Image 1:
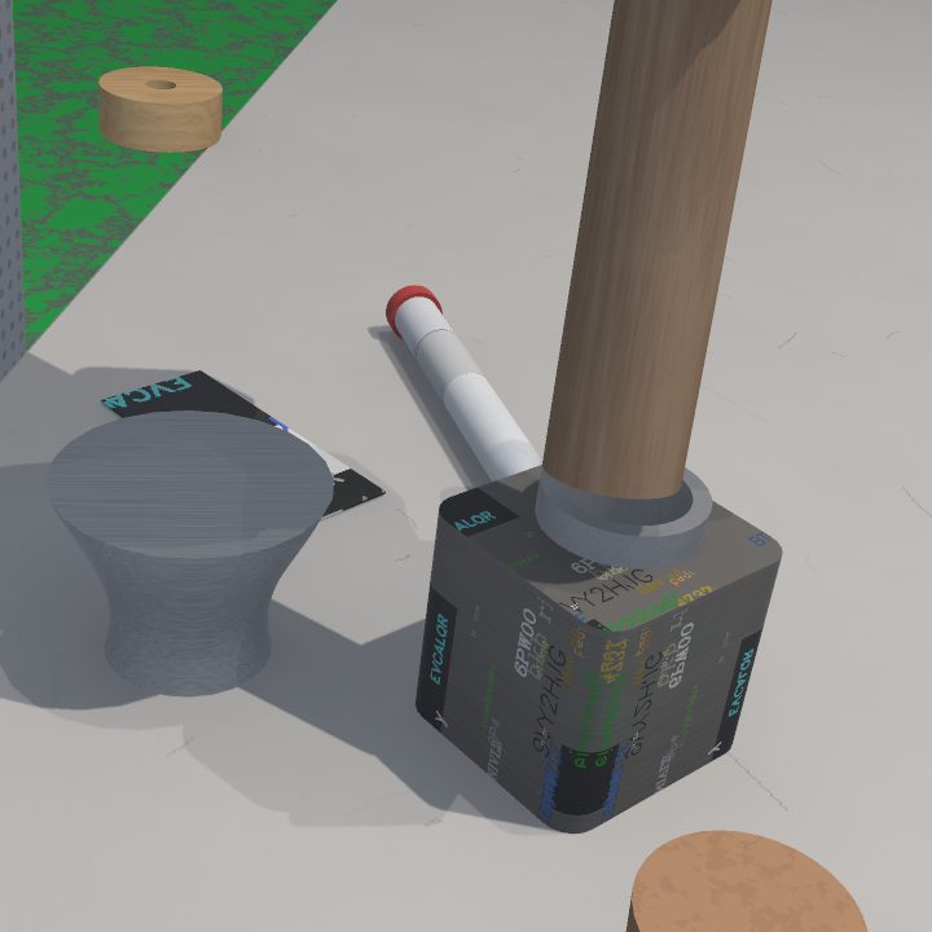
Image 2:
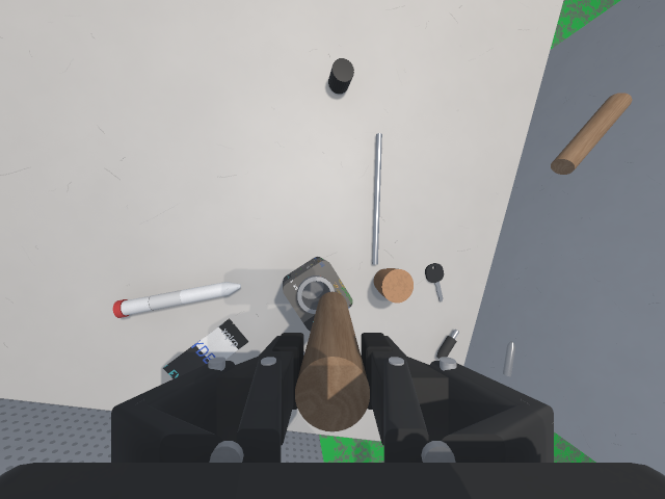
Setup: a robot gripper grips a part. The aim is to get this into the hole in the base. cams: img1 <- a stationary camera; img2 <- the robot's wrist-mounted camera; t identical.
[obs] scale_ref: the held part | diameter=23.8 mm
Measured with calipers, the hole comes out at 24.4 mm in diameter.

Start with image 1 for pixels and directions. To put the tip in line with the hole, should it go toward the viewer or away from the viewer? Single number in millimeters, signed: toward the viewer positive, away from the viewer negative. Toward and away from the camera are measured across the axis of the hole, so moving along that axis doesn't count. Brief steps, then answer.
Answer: Image 1: tip at [611, 473], hole at [626, 488]
Image 2: tip at [332, 306], hole at [316, 295]
Let g be the gap along the axis, d the offset away from image 1's camera, and s the offset to the right in image 1
s ≈ -3.0 mm
In image 1 it looks 2.0 mm out along the axis: 0.87 g + 0.5 d = 2.0
In image 2 it looks 14.1 mm out along the axis: 0.27 g - 0.71 d - 0.65 s = 14.1
Solving: g = 10.0 mm, d = -13.3 mm
Answer: -13.3

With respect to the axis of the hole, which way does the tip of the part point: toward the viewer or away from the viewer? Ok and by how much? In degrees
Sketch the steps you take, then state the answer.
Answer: If it were straight, the part would be seen about 60° from end-on
It's seen about 72° from end-on
Its rear end leans 72 - 60 = 12° away from the viewer, so its tip points toward the viewer
Answer: toward, 12°
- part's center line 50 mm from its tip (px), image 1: [662, 179]
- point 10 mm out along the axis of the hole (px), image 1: [635, 440]
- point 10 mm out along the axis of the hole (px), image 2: [318, 298]
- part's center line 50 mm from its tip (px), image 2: [332, 326]
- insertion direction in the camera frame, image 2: [-0.20, -0.05, 0.98]
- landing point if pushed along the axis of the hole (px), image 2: [330, 303]
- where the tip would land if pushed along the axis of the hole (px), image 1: [602, 523]
